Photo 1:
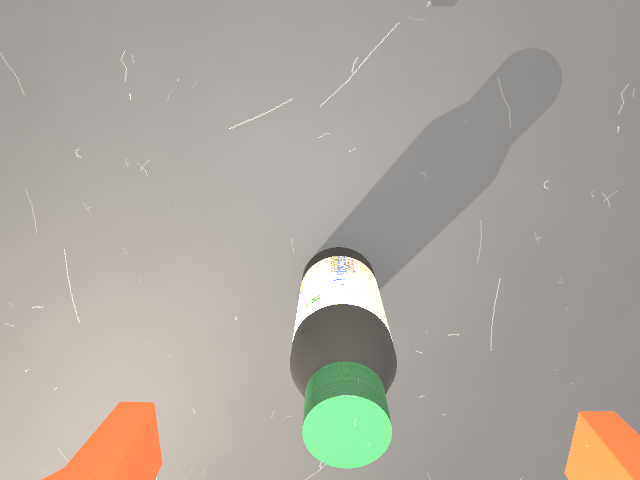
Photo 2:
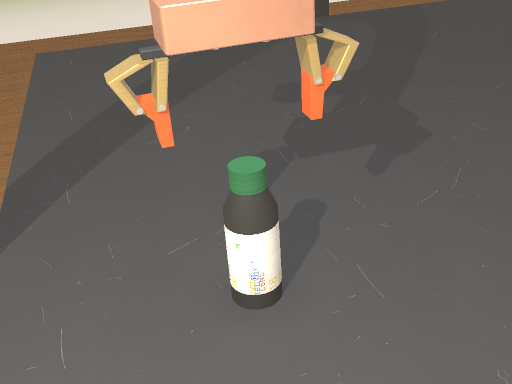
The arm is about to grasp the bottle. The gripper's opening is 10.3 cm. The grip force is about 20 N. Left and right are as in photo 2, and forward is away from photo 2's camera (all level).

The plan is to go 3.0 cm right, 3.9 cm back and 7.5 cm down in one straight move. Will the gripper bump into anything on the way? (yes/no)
no
